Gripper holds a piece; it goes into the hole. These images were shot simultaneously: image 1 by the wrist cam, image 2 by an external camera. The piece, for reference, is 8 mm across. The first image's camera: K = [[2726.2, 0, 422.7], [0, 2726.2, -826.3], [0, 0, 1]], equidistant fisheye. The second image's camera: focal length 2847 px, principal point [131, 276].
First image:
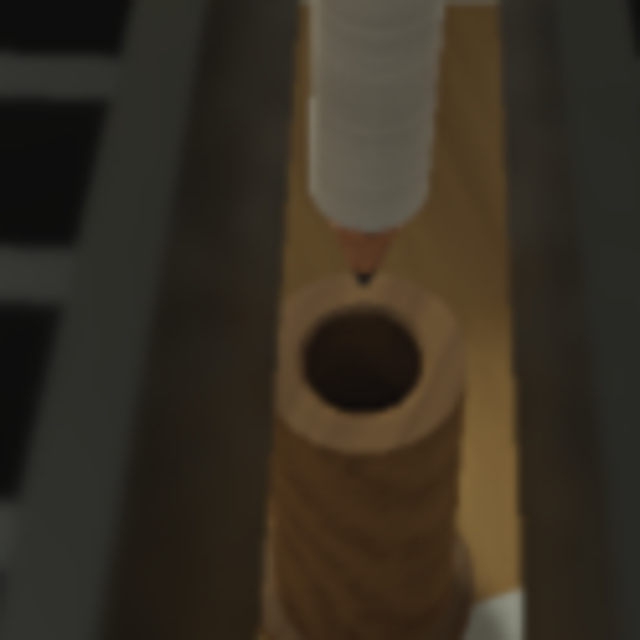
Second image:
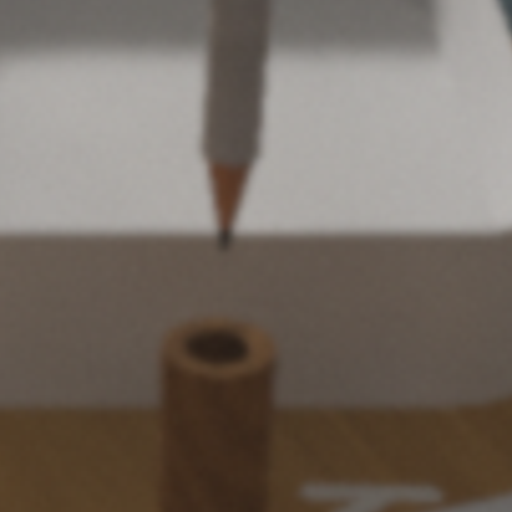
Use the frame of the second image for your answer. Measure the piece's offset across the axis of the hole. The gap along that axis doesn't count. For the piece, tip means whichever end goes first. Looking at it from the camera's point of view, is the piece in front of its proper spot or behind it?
front
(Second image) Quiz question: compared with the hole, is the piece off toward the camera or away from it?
Toward it
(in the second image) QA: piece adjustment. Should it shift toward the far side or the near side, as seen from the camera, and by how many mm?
Far side, 2 mm
